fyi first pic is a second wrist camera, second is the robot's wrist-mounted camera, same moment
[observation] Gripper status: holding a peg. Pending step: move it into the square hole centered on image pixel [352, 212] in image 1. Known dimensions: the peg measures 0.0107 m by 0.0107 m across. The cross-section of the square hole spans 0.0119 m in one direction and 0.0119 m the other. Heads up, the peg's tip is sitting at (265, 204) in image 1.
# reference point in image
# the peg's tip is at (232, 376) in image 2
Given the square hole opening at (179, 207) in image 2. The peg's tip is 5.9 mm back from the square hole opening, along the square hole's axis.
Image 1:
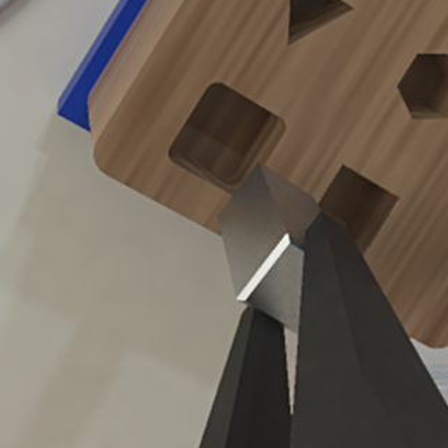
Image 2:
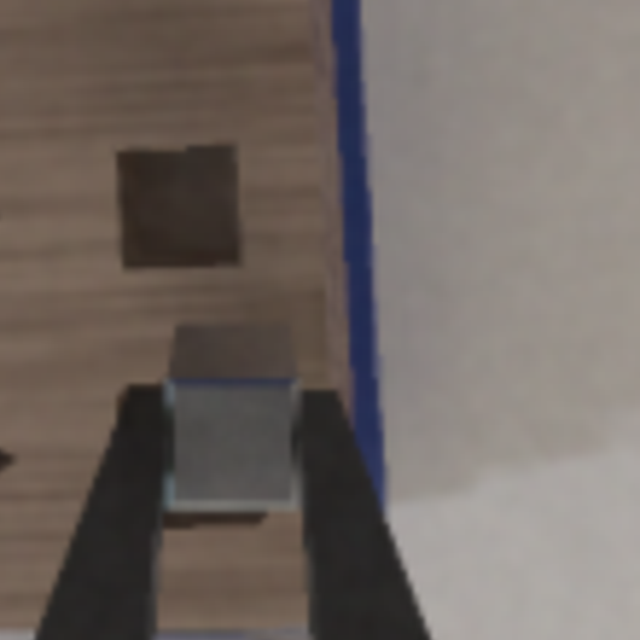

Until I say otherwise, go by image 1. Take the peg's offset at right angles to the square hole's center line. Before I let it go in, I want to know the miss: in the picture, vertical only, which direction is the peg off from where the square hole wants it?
Up
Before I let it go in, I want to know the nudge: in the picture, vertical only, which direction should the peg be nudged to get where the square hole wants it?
Down
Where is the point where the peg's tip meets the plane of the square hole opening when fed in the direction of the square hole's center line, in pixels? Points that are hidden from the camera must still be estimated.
(257, 193)
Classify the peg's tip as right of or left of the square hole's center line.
left
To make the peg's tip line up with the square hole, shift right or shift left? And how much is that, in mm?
right, 16.0 mm
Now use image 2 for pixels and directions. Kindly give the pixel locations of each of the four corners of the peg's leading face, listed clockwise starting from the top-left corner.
(183, 327), (281, 327), (281, 424), (183, 424)
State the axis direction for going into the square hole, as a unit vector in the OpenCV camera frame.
[0.10, -0.03, 0.99]
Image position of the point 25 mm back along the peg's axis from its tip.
(232, 436)
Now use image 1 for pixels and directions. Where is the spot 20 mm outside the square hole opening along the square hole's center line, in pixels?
(392, 254)
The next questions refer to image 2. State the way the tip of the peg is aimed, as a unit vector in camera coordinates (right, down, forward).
[0.00, -0.03, 1.00]
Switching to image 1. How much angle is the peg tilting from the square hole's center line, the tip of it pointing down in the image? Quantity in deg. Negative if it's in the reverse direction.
-5
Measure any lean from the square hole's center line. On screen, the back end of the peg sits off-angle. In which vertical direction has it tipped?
Down
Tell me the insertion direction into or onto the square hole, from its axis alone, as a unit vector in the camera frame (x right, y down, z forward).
[-0.25, -0.21, 0.95]
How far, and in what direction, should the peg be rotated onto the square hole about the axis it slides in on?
3 degrees counterclockwise
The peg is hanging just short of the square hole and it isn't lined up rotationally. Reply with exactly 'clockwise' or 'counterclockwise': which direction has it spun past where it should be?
clockwise
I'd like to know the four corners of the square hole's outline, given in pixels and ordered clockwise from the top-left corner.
(343, 164), (400, 198), (361, 258), (304, 226)
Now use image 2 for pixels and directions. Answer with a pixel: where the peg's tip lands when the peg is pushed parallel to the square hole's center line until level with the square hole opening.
(238, 364)
